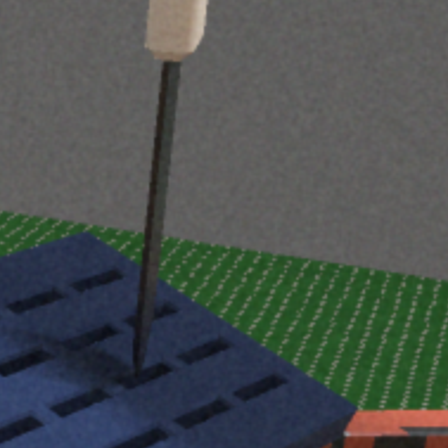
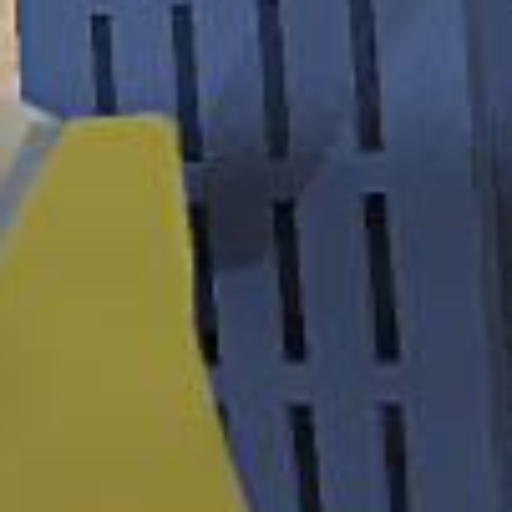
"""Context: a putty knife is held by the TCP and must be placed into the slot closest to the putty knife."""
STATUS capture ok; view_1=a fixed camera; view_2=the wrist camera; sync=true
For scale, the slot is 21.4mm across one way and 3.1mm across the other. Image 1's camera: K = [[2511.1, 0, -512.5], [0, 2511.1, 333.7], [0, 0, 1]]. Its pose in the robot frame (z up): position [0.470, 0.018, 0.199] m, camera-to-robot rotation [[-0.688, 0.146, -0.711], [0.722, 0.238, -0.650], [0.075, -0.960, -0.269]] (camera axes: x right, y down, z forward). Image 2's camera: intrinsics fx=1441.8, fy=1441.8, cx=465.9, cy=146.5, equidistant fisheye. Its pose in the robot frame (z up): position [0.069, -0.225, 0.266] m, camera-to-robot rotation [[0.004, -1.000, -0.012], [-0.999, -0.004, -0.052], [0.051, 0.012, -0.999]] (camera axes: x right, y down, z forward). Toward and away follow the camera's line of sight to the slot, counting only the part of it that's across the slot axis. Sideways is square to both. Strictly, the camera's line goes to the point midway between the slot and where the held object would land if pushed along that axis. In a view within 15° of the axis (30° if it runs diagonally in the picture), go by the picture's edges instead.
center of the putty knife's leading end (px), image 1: (139, 370)
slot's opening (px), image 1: (145, 373)
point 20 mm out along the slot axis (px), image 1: (194, 285)
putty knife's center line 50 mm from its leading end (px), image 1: (166, 113)
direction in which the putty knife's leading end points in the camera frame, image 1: [-0.01, 0.94, 0.35]
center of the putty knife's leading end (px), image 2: (193, 255)
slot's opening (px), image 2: (200, 284)
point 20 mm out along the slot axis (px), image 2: (124, 304)
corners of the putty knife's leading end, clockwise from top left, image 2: (180, 227), (184, 226), (207, 283), (202, 285)
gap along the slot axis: 1.4 mm
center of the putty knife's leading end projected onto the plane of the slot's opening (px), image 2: (198, 254)
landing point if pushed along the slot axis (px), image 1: (135, 376)
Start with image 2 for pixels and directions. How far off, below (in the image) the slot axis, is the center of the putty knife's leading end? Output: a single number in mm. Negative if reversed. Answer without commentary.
-3.9
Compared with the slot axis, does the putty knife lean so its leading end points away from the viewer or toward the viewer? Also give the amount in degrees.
away, 21°
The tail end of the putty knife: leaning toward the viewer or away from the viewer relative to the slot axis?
toward
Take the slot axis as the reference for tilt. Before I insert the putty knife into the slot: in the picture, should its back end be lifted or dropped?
Dropped
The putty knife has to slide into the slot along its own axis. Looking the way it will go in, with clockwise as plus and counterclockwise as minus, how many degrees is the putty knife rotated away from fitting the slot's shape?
-19°
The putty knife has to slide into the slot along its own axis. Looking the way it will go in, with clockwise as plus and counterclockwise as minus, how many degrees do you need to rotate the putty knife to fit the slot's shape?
+19°
